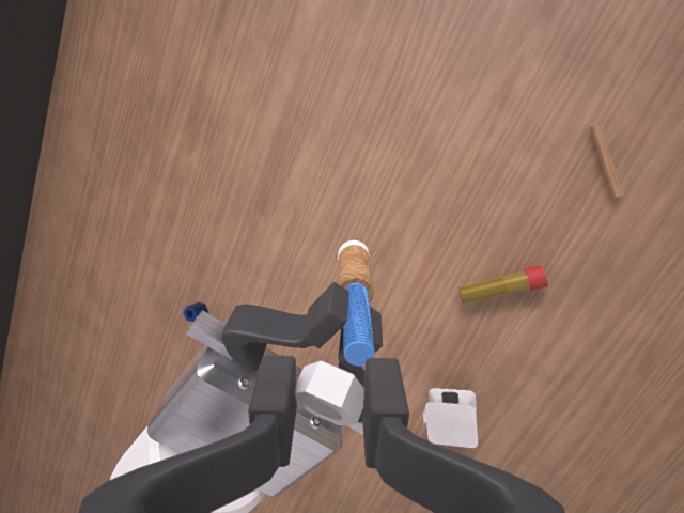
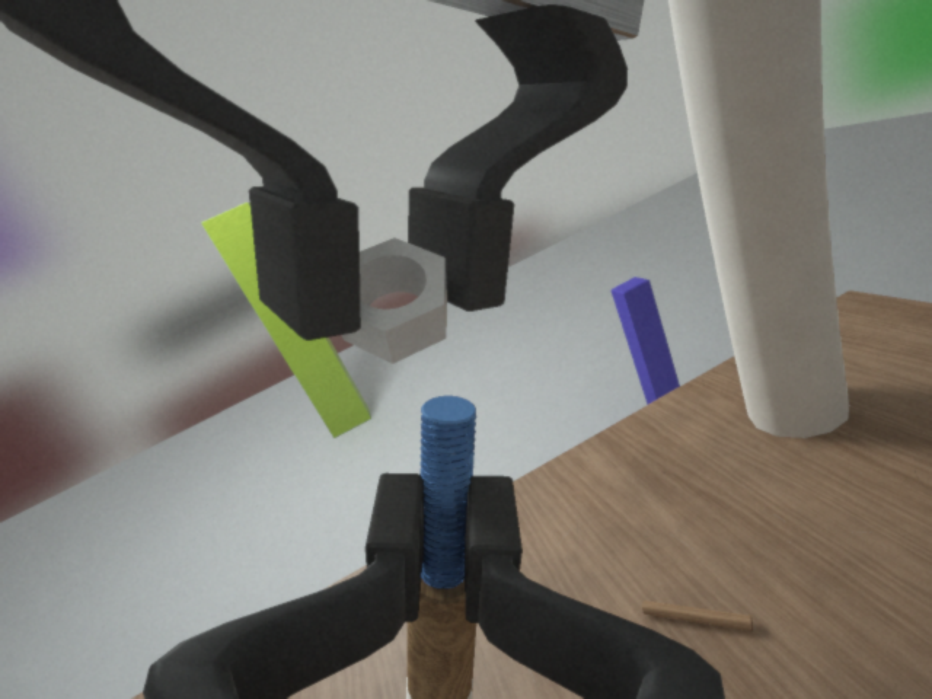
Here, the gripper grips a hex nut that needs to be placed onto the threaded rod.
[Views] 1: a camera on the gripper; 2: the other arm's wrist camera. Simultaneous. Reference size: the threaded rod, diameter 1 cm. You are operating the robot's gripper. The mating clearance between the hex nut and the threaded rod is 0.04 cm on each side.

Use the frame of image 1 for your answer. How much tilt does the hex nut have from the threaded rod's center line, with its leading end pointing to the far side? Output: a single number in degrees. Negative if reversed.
-25

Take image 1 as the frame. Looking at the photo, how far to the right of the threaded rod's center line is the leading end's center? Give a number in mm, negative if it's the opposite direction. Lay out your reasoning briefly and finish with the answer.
Leading end at (335, 378), threaded rod at (359, 354)
Gap along the axis ≈ 16.3 mm
Pushed straight on, it lands at (337, 340)
Its miss has a component of 21.8 px left
Scale that way ≈ 3.21 px/mm
Offset = 21.8 / 3.21 = 6.8 mm
So: -6.8

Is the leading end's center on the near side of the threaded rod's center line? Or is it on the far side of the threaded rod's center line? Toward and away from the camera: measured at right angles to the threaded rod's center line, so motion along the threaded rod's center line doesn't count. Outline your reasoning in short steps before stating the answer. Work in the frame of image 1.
Image 1: leading end at (335, 378), threaded rod at (359, 354)
Image 2: leading end at (397, 317), threaded rod at (448, 407)
Let g be the gap along the axis, d the offset away from image 1's camera, and s the offset to the right in image 1
s ≈ -6.8 mm
In image 1 it looks 6.0 mm out along the axis: 0.64 g + 0.76 d + 0.03 s = 6.0
In image 2 it looks 14.2 mm out along the axis: 0.87 g - 0.38 d + 0.31 s = 14.2
Solving: g = 16.3 mm, d = -5.6 mm
So: Near side

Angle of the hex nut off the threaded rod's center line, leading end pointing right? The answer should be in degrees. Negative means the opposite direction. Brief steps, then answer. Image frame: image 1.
Leading end at (335, 378)
10 mm back along its center line: (320, 415)
If it were straight, that would be at (335, 408)
The difference has a component of 15.7 px left
At about 4.05 px/mm, that's 15.7 / 4.05 = 3.9 mm
Its rear end leans asin(3.9 / 10) = 23° that way, so its leading end points right
So: 23
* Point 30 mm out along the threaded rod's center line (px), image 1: (363, 438)
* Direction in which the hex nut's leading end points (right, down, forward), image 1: [0.39, -0.71, 0.59]
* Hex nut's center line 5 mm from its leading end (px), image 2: (393, 296)
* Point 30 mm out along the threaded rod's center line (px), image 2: (454, 233)
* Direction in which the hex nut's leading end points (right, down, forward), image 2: [0.01, 0.57, 0.82]
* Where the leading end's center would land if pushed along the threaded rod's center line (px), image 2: (398, 406)

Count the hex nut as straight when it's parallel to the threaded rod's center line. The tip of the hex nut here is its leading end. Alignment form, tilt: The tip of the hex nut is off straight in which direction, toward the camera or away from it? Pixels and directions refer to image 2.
The tip is off straight by 33° away from the camera.
